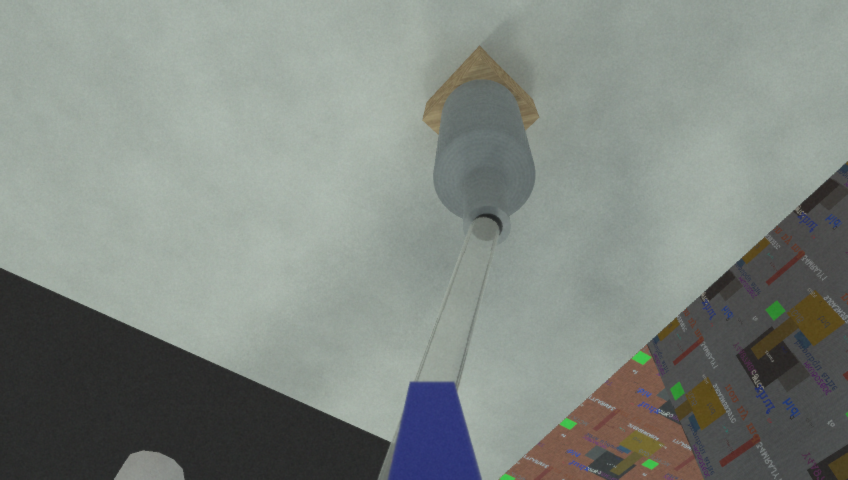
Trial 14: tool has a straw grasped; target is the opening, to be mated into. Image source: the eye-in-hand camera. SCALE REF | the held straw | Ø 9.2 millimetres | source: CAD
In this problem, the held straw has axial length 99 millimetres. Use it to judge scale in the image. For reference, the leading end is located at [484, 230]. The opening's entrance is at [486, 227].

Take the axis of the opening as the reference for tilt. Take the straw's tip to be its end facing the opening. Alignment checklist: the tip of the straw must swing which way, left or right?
left

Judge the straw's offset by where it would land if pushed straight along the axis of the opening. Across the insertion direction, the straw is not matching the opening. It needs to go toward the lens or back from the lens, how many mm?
Back from the lens, 1.6 mm.

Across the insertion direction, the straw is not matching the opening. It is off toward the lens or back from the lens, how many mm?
Toward the lens, 1.6 mm.
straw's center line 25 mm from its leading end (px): [470, 276]
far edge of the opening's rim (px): [487, 240]
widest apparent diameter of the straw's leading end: 30 px
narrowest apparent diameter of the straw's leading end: 26 px
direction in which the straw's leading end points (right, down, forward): [0.24, -0.50, 0.83]
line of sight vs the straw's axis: 30.4°
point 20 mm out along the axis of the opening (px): [488, 261]
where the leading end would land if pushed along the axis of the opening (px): [483, 223]
